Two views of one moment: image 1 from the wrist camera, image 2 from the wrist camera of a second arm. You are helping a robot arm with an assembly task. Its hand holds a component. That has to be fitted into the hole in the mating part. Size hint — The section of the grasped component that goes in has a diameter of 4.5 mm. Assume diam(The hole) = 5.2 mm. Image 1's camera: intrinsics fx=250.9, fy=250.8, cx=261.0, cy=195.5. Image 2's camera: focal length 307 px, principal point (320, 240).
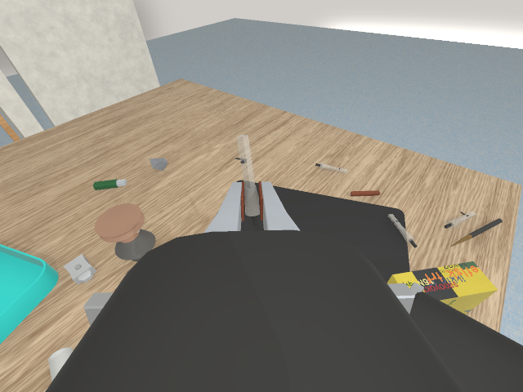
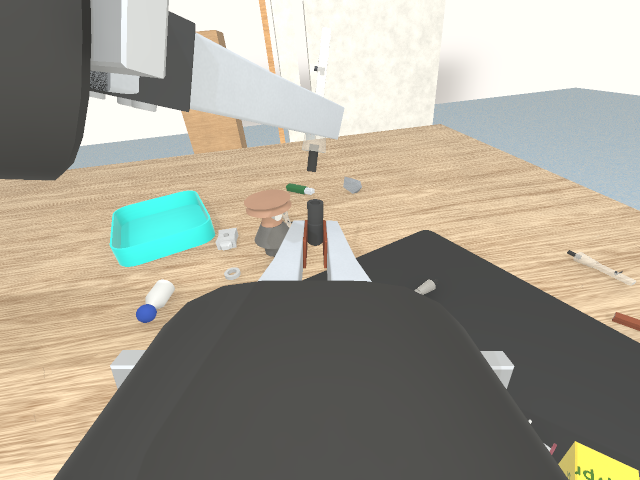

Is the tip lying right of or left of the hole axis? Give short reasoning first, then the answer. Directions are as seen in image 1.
Tip at (255, 224), hole at (258, 239)
Gap along the axis ≈ 15.7 mm
Pushed straight in, it lands at (255, 239)
Its miss has a component of 3.0 px left
Scale that way ≈ 1.37 px/mm
Offset = 3.0 / 1.37 = 2.2 mm
So: Left
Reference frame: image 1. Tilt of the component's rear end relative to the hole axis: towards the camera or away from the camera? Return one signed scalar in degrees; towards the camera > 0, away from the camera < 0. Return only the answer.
-18
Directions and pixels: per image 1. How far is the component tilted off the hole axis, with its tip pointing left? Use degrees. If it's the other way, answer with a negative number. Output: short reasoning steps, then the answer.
Tip at (255, 224)
50 mm back along its center line: (244, 153)
If it were straight, that would be at (255, 162)
The difference has a component of 11.3 px left
At about 1.7 px/mm, that's 11.3 / 1.7 = 6.6 mm
Its rear end leans asin(6.6 / 50) = 8° that way, so its tip points right
So: -8
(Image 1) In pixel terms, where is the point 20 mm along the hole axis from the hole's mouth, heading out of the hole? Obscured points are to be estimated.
(258, 219)
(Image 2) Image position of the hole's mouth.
(315, 202)
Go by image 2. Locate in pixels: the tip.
(311, 171)
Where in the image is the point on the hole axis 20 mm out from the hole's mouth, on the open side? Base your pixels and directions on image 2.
(315, 163)
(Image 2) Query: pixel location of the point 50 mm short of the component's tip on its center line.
(323, 57)
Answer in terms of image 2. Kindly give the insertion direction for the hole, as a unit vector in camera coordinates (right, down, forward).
[-0.01, 0.85, 0.52]
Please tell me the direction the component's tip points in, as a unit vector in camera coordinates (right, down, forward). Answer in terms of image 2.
[-0.12, 0.97, 0.22]
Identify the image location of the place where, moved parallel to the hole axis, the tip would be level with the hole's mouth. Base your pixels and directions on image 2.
(311, 201)
